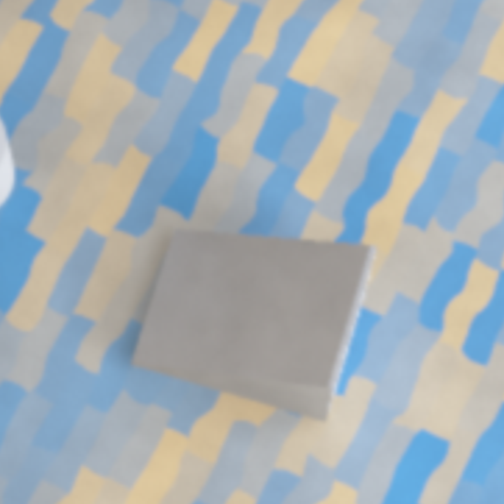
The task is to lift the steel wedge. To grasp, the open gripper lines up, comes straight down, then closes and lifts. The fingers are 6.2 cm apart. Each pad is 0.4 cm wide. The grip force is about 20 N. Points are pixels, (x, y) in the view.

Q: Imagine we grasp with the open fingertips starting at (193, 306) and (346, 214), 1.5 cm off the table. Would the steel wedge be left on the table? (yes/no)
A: yes
